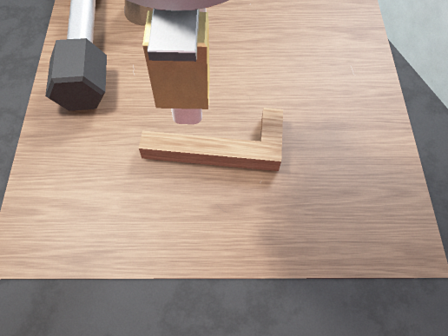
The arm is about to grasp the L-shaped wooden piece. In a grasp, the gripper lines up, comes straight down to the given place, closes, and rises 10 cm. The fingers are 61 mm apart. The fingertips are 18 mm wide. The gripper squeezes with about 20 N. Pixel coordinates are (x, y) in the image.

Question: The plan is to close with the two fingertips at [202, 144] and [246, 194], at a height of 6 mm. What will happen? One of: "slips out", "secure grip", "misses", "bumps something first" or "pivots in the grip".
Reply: bumps something first
